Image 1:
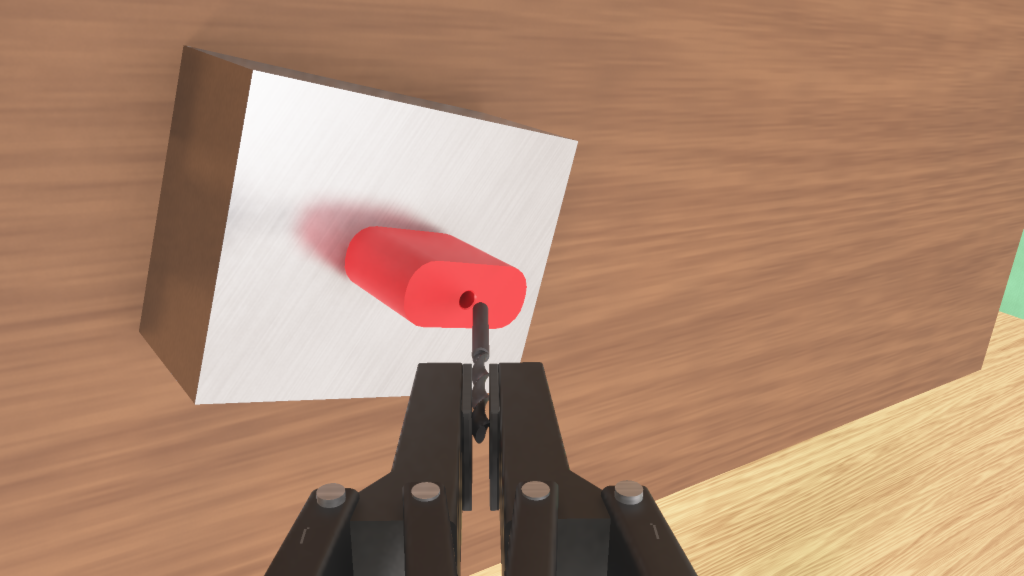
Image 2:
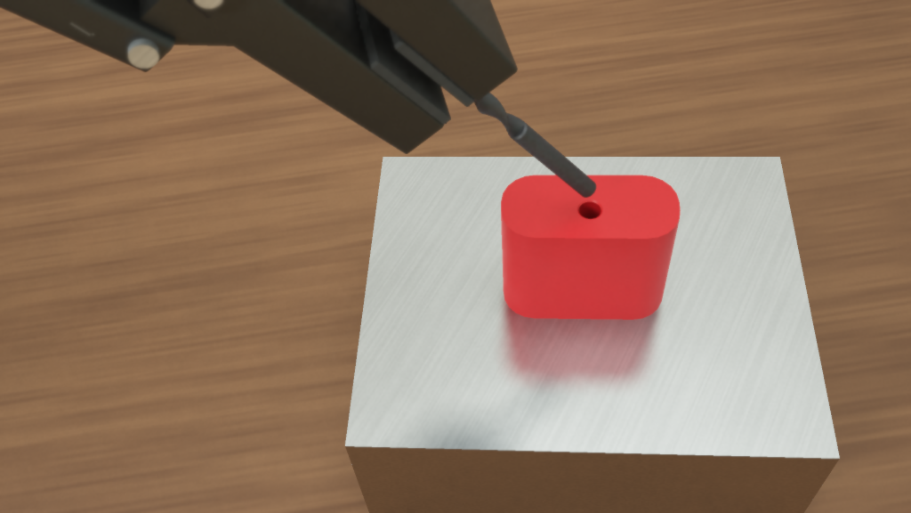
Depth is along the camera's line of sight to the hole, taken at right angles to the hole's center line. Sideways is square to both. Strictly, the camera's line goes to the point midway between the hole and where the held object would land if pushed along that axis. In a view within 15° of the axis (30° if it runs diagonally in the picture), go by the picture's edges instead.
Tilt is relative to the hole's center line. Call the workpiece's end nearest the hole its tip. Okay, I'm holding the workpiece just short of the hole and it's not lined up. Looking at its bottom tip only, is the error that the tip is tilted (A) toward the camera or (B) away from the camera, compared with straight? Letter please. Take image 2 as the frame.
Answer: B

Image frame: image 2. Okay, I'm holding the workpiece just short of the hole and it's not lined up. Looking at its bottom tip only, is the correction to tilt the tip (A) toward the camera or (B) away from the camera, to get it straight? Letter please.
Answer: A

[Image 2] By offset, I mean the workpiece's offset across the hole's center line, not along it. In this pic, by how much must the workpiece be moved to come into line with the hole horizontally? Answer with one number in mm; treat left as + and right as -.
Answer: -1 mm

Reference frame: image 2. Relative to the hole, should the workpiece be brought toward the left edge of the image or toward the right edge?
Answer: It should be brought toward the right edge.

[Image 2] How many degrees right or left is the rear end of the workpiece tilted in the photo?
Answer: 32° left.

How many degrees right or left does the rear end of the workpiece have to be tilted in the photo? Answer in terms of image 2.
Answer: 32° right.
